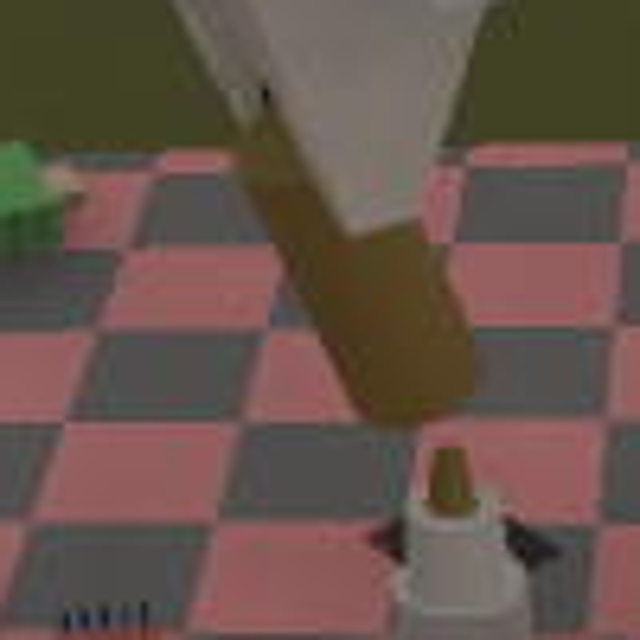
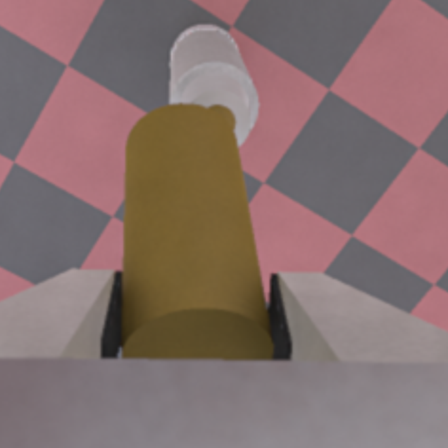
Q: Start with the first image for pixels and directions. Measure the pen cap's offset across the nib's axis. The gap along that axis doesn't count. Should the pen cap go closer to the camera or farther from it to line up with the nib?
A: Closer

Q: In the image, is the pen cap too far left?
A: Yes

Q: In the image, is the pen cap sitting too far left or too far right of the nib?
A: Left

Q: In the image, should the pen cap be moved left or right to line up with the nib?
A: Right

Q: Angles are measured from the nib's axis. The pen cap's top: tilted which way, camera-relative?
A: Toward the camera.

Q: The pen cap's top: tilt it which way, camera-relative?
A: Away from the camera.

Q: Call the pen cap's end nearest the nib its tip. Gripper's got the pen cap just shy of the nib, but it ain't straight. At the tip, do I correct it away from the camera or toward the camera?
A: Toward

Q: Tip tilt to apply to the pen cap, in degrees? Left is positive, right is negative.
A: +16°
